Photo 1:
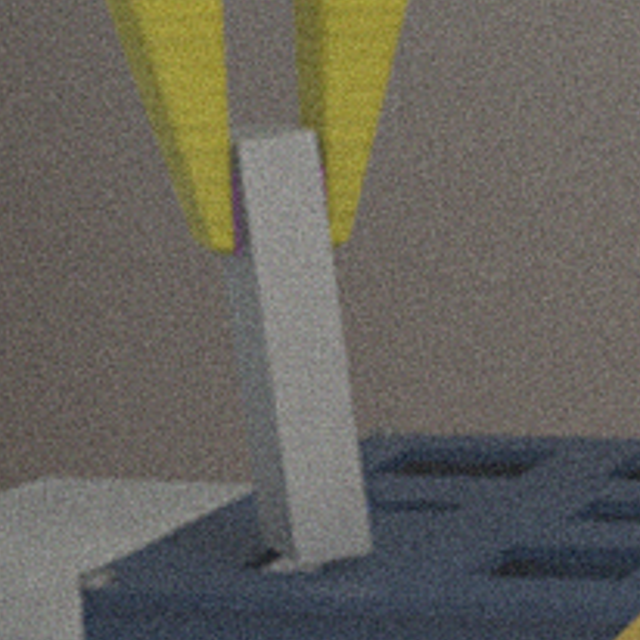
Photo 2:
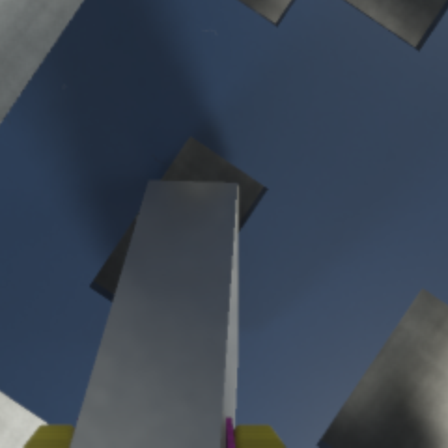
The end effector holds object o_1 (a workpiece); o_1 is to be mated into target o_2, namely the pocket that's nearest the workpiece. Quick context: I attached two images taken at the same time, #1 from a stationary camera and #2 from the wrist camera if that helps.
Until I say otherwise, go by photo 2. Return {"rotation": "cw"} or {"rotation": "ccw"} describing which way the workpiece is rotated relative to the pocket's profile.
{"rotation": "ccw"}
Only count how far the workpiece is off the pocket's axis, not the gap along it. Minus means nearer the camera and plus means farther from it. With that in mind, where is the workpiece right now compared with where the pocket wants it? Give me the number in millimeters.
+4.1 mm
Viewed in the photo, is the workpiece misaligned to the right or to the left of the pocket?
Right
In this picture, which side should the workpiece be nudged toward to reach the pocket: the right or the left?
It should be nudged toward the left.
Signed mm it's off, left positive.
-2.0 mm
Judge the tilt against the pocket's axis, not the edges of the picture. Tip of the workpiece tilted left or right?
Right
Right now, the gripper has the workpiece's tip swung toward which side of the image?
Right
